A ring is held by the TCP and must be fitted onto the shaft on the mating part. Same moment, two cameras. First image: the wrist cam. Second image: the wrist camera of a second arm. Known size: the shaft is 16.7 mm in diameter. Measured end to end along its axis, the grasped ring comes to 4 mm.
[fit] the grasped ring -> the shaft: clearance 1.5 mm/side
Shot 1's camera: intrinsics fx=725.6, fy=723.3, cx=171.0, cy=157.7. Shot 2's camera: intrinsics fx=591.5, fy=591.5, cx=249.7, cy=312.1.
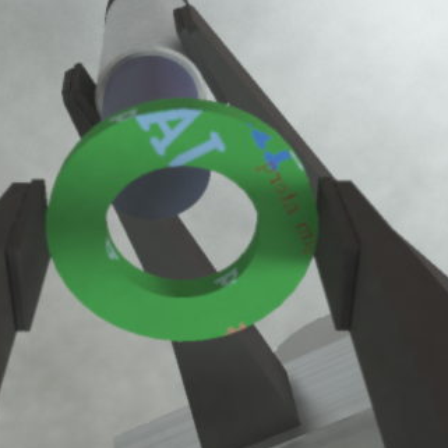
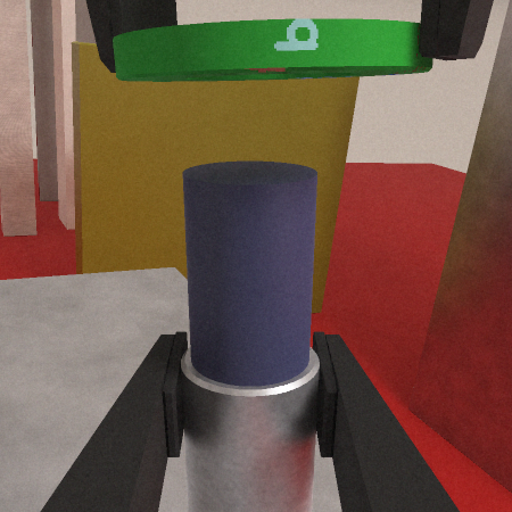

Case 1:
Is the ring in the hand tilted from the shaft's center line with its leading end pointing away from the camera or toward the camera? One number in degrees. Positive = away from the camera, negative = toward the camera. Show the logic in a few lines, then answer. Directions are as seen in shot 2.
If it were straight, the ring would be seen about 88° from end-on
It's seen about 91° from end-on
Its back end leans 91 - 88 = 3° away from the camera, so its leading end points toward the camera
=> -3
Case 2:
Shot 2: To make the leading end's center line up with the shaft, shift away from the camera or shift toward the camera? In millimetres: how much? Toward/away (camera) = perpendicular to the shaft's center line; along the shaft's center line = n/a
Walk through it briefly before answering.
Shot 2: leading end at (272, 76), shaft at (250, 171)
Shot 1: leading end at (181, 218), shaft at (153, 171)
Let g be the gap along the axis, d the offset away from shot 2's camera, and s the offset to the right in shot 2
s ≈ 2.6 mm
In shot 2 it looks 10.4 mm out along the axis: 0.99 g + 0.17 d = 10.4
In shot 1 it looks 6.4 mm out along the axis: 0.49 g - 0.78 d - 0.4 s = 6.4
Solving: g = 11.0 mm, d = -2.7 mm
=> 2.7 mm away
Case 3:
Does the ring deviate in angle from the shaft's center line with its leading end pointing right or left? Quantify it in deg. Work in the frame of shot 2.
1° right
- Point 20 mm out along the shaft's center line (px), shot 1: (156, 252)
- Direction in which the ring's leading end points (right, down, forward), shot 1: [0.01, -0.44, 0.90]
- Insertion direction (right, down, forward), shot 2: [0.00, 0.92, 0.40]
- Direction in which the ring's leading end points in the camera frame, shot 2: [0.03, 0.94, 0.35]
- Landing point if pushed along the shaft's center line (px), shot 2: (271, 175)
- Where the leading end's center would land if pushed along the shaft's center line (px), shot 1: (177, 177)
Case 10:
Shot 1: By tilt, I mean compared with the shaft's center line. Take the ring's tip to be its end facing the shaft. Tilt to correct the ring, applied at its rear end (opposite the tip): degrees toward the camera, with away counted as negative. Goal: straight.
-2°
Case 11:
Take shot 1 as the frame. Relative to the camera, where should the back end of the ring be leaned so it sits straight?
Away from the camera
